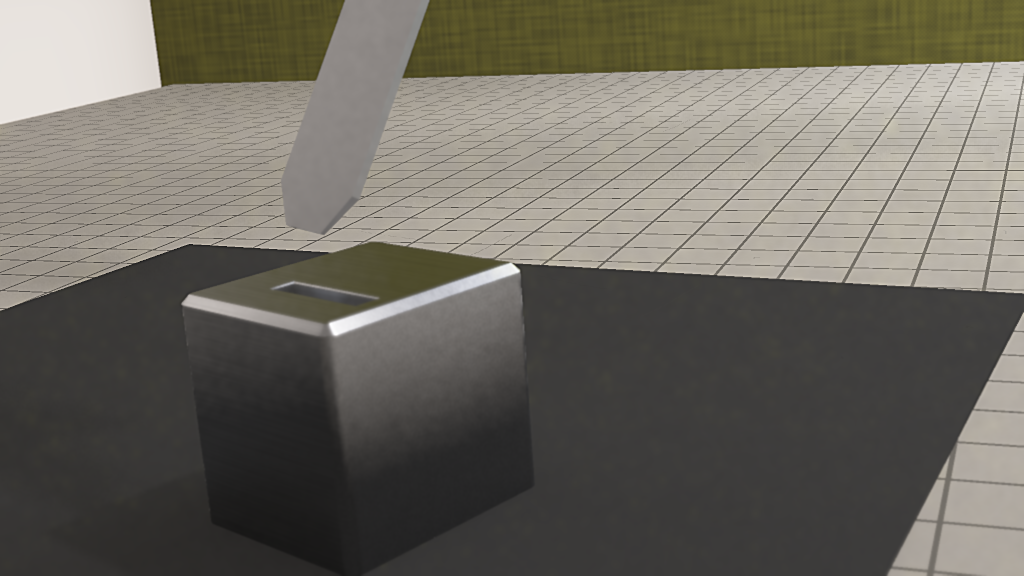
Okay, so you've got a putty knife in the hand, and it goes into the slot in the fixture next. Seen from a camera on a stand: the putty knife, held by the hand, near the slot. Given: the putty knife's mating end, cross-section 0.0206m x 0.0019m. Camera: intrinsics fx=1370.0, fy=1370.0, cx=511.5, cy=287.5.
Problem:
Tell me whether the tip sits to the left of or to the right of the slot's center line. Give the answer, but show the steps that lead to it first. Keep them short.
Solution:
Tip at (304, 229), slot at (323, 293)
Gap along the axis ≈ 11.5 mm
Pushed straight in, it lands at (311, 289)
Its miss has a component of 11.7 px left
Scale that way ≈ 5.38 px/mm
Offset = 11.7 / 5.38 = 2.2 mm
Final answer: Left
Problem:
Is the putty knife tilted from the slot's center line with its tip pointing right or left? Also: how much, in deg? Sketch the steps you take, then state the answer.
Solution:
Tip at (304, 229)
30 mm back along its center line: (357, 80)
If it were straight, that would be at (287, 68)
The difference has a component of 70.1 px right
At about 5.45 px/mm, that's 70.1 / 5.45 = 12.9 mm
Its tail end leans asin(12.9 / 30) = 25° that way, so its tip points left
Final answer: 25 deg left
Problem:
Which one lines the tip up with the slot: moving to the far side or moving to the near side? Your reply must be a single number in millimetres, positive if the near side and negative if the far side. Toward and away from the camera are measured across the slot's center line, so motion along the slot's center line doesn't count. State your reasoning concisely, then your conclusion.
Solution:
Tip at (304, 229), slot at (323, 293)
Gap along the axis ≈ 11.5 mm
Pushed straight in, it lands at (311, 289)
Its miss has a component of 5.1 px to the far side
Scale that way ≈ 1.33 px/mm
Offset = 5.1 / 1.33 = 3.8 mm
Final answer: 3.8
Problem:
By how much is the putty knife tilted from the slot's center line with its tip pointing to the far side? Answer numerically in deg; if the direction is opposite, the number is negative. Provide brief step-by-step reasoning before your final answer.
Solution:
If it were straight, the putty knife would be seen about 78° from end-on
It's seen about 94° from end-on
Its tail end leans 94 - 78 = 16° to the far side, so its tip points to the near side
Final answer: -16
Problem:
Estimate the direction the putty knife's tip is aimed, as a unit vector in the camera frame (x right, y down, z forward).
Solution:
[-0.32, 0.94, -0.09]
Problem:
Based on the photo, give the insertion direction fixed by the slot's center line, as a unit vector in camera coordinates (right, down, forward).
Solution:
[0.07, 0.96, 0.26]
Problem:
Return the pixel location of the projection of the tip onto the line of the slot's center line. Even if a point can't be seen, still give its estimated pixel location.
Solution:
(317, 233)
